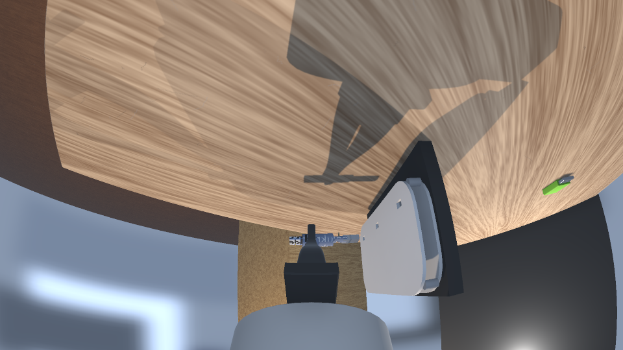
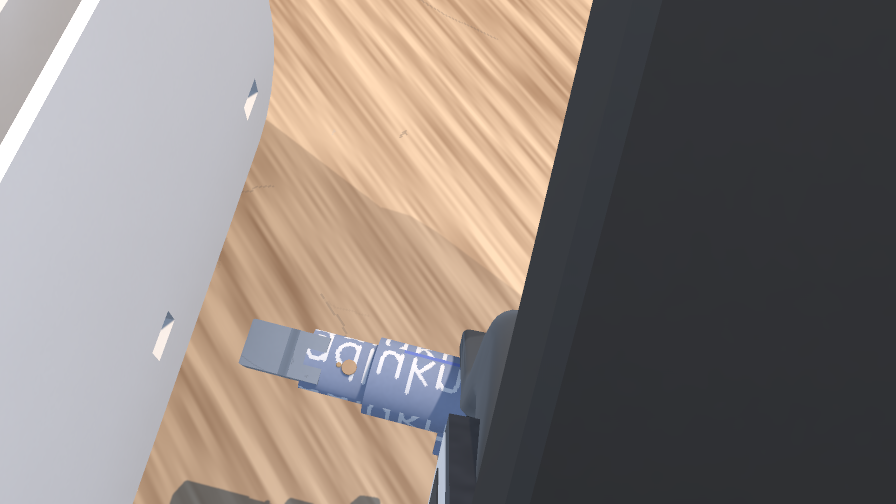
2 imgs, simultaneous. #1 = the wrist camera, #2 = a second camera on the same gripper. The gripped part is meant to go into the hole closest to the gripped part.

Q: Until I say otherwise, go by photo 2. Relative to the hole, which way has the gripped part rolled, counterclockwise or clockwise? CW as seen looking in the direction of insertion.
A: Counterclockwise

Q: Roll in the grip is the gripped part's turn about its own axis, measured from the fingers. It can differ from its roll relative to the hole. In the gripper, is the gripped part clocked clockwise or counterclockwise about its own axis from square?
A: Clockwise

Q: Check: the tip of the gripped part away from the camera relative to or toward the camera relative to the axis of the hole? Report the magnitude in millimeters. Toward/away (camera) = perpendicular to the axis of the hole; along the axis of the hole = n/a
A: Toward, 9.5 mm

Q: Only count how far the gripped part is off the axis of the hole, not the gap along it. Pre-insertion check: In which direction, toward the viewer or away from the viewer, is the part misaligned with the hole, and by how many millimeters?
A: Toward the viewer, 9.5 mm

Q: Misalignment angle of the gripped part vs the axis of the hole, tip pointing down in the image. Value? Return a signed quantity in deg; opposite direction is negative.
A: -4

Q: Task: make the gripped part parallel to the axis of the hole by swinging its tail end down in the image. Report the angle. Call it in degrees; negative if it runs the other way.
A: -4
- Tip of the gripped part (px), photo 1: (358,238)
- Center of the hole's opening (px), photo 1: (377,225)
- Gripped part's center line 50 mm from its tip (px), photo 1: (292,240)
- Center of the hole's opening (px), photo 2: (163,335)
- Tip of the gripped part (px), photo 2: (248,342)
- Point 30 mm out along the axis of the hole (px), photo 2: (335,366)
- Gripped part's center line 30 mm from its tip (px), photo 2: (430,390)
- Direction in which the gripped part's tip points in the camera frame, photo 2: [-0.97, -0.25, 0.03]
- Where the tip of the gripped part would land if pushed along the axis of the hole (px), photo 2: (144,323)
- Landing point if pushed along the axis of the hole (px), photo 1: (379,236)
